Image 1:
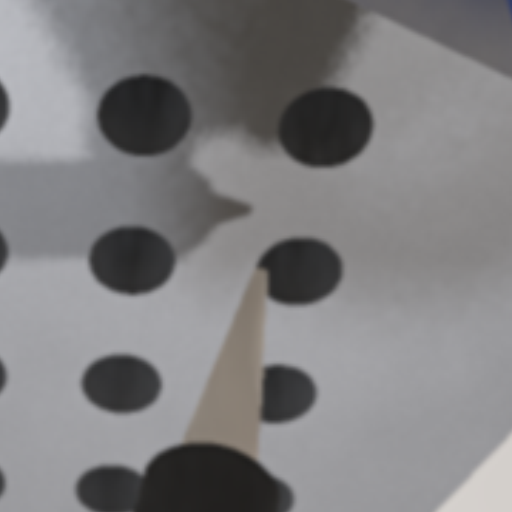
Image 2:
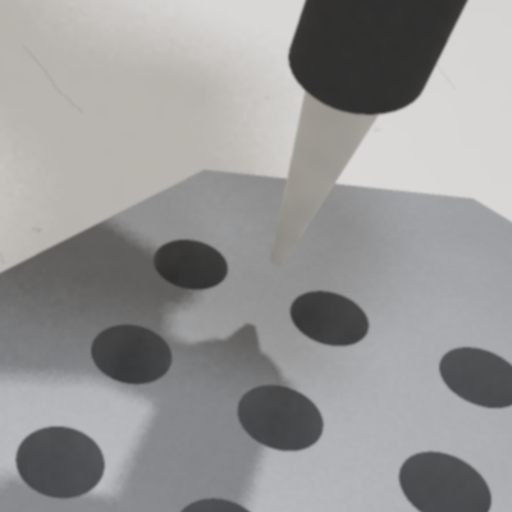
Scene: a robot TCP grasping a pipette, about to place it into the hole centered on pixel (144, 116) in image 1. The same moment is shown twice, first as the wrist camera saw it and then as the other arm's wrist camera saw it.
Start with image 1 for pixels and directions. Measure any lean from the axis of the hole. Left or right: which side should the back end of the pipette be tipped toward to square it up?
Right

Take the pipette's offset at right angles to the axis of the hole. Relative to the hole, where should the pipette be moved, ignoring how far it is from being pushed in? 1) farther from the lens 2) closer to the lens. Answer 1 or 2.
2

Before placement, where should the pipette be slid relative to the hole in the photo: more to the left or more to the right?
It should be slid more to the left.

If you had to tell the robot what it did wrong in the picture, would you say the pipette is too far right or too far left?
I'd say it's too far right.

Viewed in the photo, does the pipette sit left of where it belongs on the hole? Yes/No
No

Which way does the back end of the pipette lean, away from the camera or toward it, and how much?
Away from the camera, 3 degrees.

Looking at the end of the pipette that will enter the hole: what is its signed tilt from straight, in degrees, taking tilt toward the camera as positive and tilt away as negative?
3°

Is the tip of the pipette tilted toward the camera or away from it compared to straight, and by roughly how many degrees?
Toward the camera, 3°
